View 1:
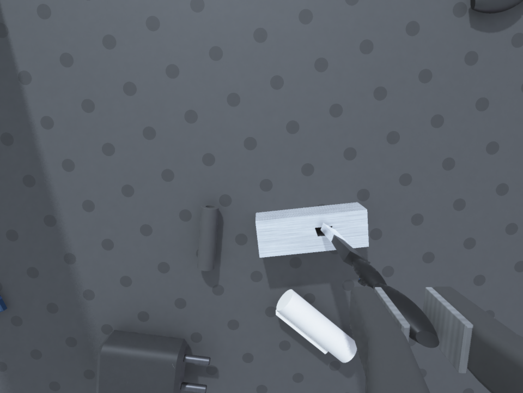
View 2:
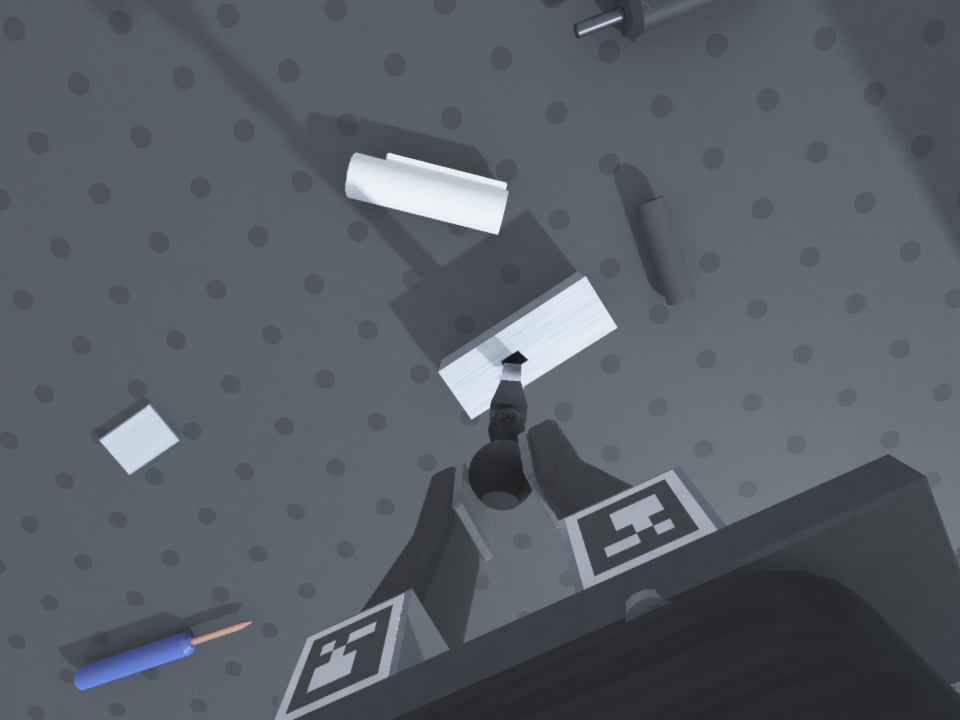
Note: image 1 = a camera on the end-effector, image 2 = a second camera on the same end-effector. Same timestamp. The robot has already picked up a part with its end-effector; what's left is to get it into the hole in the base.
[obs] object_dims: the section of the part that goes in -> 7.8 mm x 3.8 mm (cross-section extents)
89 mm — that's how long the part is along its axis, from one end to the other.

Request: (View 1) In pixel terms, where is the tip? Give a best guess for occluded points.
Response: [327, 229]
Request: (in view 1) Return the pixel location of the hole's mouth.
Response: [323, 231]
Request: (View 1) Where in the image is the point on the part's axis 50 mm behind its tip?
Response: [365, 271]
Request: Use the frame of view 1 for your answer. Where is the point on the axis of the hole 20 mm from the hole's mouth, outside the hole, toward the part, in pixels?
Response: [332, 244]
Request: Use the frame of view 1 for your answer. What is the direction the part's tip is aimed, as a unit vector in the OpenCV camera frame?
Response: [-0.08, -0.20, 0.98]
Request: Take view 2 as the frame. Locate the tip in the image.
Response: [512, 368]
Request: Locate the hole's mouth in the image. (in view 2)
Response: [513, 361]
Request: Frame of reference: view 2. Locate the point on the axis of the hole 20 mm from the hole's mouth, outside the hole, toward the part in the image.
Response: [516, 377]
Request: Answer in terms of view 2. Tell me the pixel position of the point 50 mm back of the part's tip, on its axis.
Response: [507, 424]
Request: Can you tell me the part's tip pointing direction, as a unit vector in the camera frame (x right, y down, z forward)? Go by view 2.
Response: [0.08, -0.26, 0.96]
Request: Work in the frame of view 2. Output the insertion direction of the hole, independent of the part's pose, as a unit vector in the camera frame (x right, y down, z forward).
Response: [0.00, -0.23, 0.97]
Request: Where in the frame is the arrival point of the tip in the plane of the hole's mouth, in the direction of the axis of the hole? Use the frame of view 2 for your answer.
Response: [512, 367]
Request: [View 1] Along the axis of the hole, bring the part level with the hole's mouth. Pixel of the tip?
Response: [326, 228]
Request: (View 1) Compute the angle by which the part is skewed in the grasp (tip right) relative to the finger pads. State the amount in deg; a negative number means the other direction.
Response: -4.6
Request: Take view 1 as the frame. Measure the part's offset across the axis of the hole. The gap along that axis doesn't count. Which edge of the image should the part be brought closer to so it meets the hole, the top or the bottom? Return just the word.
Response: bottom
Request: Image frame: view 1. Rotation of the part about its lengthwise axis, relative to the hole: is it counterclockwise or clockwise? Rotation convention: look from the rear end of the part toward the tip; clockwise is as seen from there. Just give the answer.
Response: Clockwise
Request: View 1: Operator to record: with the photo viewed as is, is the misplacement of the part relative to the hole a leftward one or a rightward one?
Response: Rightward
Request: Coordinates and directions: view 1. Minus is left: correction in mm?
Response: -1 mm
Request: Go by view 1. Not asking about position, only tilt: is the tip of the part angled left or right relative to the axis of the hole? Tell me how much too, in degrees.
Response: Left, 4.6°
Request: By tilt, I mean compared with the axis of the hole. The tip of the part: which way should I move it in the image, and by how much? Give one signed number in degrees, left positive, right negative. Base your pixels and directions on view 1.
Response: -4.6°
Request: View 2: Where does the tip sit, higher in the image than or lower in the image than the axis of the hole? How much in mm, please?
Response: Lower, 2 mm
